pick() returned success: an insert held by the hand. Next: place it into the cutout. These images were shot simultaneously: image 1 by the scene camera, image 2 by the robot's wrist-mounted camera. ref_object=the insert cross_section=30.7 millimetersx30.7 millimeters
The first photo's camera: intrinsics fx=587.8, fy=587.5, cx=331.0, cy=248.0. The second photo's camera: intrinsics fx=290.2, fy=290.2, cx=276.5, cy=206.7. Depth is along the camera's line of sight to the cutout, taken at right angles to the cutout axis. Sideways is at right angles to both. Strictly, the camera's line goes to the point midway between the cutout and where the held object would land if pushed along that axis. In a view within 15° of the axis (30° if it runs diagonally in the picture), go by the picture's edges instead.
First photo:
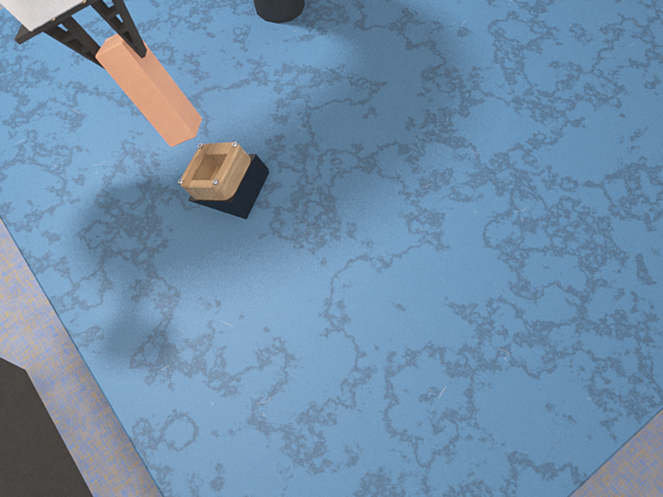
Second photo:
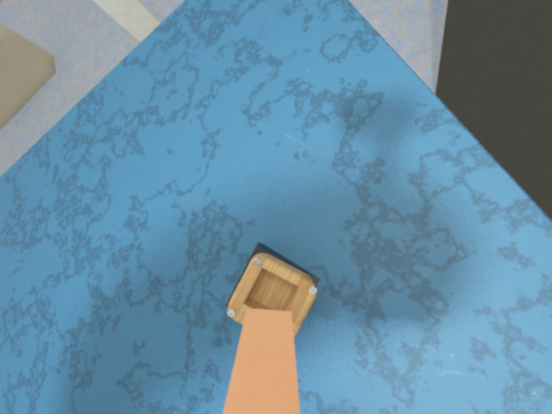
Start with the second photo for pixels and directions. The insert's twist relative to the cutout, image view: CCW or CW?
CCW
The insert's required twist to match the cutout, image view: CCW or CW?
CW
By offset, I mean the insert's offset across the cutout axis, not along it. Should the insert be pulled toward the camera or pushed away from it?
pulled
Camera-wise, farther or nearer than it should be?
Farther
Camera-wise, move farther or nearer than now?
Nearer
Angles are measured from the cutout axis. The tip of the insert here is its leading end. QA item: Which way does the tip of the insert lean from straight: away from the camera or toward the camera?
The tip leans 8° toward the camera.
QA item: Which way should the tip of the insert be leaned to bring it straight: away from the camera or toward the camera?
The tip should be leaned 8° away from the camera.
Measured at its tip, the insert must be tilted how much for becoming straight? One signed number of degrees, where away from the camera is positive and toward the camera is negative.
+8°
